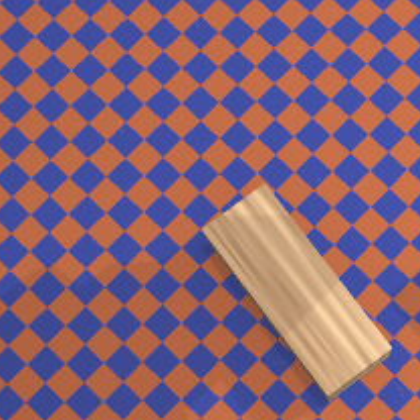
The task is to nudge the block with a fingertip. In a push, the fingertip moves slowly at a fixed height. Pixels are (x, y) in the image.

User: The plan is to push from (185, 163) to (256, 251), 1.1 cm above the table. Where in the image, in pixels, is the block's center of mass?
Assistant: (297, 294)

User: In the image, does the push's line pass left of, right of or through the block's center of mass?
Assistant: Through it

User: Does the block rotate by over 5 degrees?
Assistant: No
